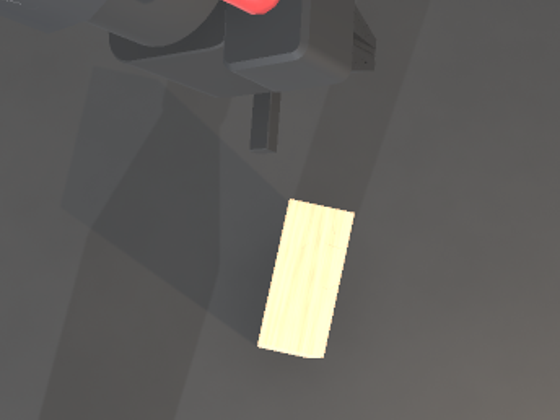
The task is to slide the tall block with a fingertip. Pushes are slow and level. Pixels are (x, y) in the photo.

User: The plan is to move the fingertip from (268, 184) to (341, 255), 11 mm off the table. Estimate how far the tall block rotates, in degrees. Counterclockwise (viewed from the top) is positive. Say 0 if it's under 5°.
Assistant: -26
